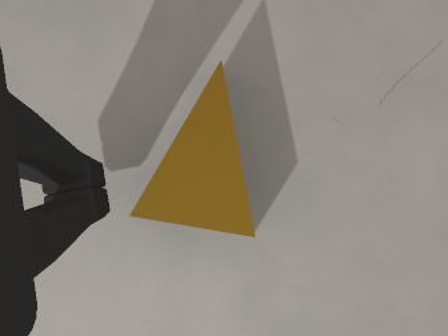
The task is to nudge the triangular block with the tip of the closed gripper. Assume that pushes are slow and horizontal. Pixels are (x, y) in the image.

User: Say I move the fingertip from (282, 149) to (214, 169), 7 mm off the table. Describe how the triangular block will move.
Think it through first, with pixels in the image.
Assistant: In the image, it goes mostly left.
The center of mass is at (203, 170).
The push's line passes through the center of mass.
Pushing left, through the center of mass, slides it with almost no turn.
Answer: It slides along with almost no turn.
